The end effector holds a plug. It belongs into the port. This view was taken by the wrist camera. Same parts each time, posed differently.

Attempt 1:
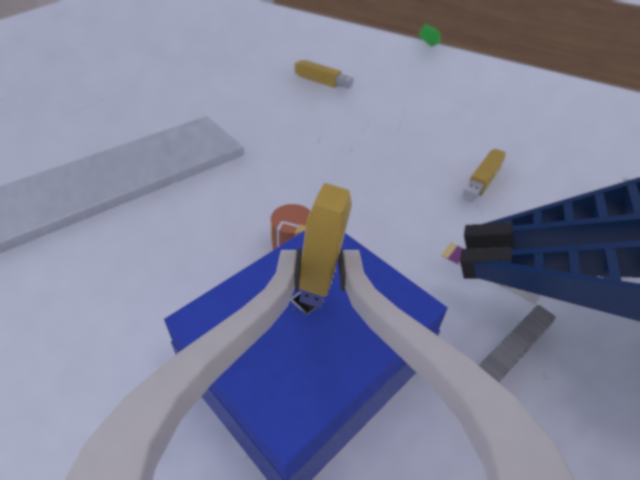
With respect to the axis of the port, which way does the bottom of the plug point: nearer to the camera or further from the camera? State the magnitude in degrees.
7 degrees further
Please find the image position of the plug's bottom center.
[313, 296]
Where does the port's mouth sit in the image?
[306, 300]
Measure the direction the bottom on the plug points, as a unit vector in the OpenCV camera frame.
[-0.11, 0.60, 0.79]
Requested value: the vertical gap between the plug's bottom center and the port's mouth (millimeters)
4.2

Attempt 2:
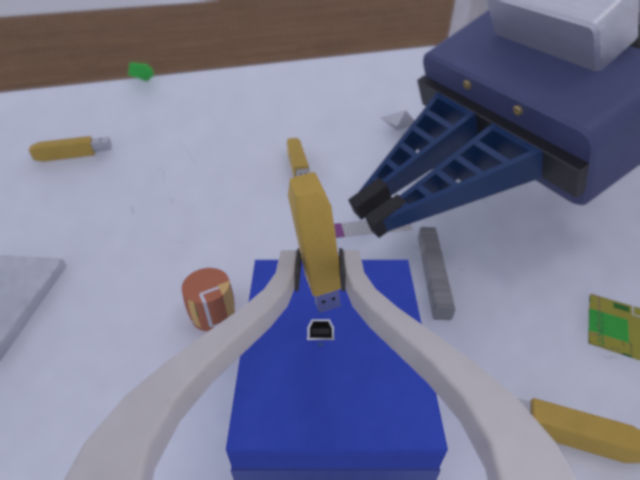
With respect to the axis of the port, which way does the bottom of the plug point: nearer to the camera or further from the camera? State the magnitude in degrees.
3 degrees further
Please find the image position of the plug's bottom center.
[327, 302]
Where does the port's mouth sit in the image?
[320, 329]
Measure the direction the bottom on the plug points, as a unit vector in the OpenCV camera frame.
[0.12, 0.70, 0.70]
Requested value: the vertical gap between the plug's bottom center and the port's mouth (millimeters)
10.8

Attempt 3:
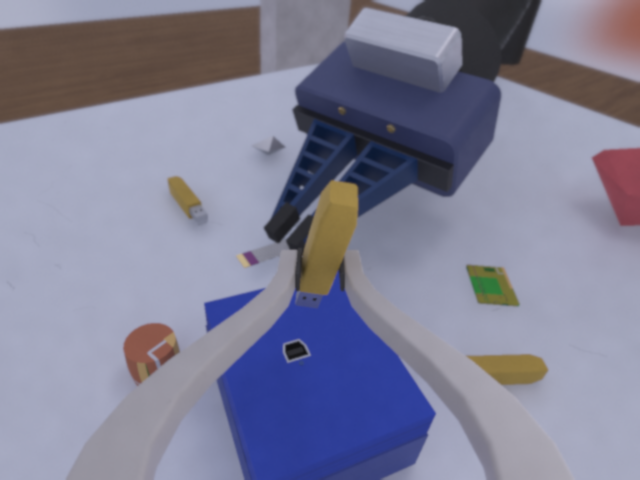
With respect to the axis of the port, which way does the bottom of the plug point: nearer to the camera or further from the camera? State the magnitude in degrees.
11 degrees further
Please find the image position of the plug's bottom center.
[306, 298]
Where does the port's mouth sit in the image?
[295, 350]
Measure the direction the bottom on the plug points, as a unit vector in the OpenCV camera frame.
[-0.21, 0.63, 0.75]
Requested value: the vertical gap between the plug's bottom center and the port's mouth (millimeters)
27.4

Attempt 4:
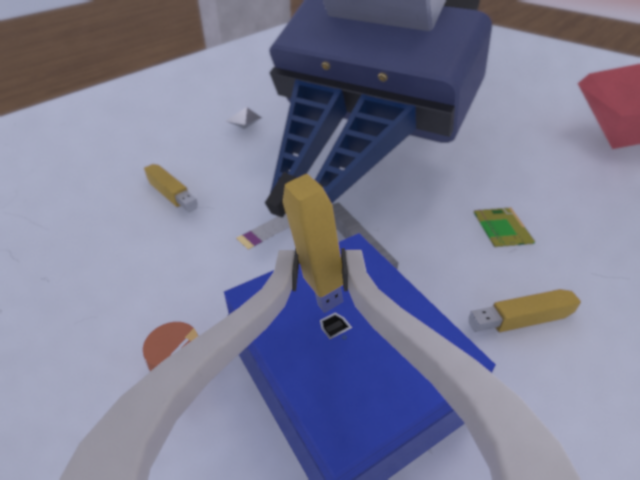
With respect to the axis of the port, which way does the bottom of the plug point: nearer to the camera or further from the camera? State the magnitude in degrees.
5 degrees further
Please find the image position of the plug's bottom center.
[328, 301]
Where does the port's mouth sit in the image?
[334, 324]
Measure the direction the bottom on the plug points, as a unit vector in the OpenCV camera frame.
[0.14, 0.68, 0.72]
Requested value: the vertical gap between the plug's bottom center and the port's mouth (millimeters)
9.5

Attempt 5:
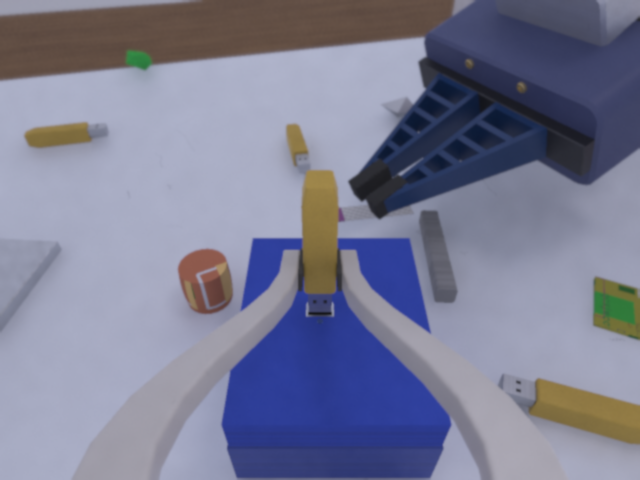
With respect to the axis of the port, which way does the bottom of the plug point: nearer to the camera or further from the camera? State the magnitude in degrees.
0 degrees
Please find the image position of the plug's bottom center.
[320, 304]
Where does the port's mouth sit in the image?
[320, 306]
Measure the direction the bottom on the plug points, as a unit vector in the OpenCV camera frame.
[0.00, 0.74, 0.67]
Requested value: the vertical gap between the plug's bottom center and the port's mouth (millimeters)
1.3

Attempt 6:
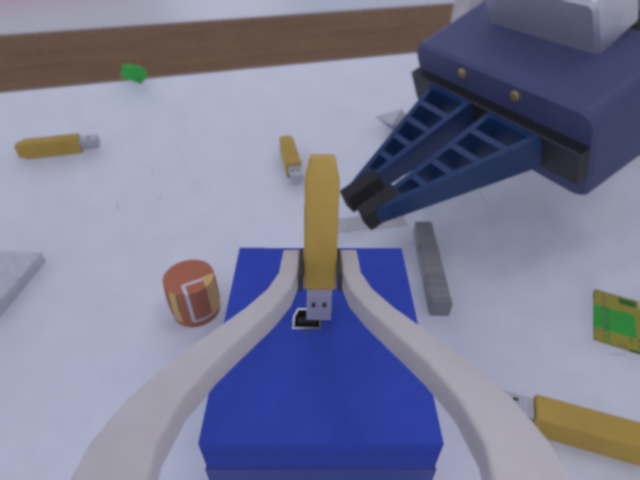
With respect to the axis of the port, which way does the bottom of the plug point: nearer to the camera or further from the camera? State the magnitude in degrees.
20 degrees nearer
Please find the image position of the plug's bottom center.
[318, 314]
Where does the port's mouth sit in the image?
[307, 318]
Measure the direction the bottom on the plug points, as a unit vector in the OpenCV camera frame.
[-0.02, 0.94, 0.34]
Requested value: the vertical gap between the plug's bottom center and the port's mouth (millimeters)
2.1

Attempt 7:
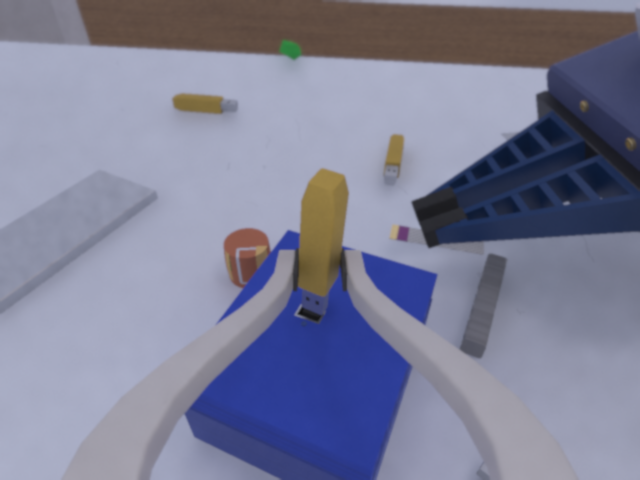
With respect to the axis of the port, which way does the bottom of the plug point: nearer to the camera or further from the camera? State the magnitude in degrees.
0 degrees
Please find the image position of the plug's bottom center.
[316, 304]
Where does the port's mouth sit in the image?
[311, 310]
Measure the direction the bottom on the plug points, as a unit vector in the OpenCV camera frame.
[-0.06, 0.74, 0.67]
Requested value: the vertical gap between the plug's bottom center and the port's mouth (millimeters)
3.5

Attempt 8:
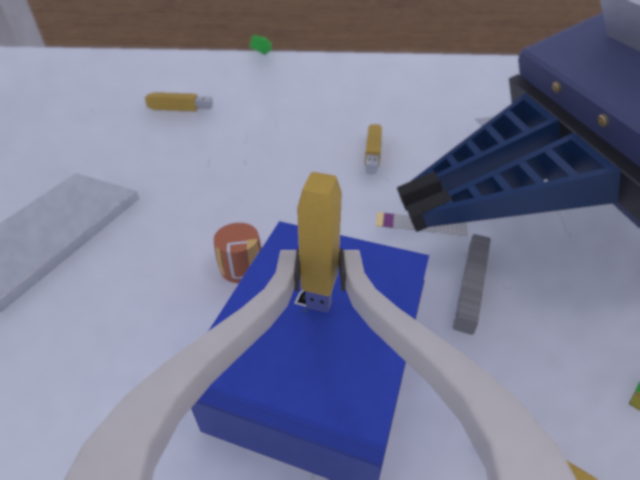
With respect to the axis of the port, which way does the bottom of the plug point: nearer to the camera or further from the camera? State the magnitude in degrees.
2 degrees further
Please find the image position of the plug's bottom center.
[320, 302]
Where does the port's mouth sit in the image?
[311, 297]
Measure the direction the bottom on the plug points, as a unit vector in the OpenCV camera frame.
[0.00, 0.71, 0.70]
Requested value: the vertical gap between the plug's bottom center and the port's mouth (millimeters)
1.6
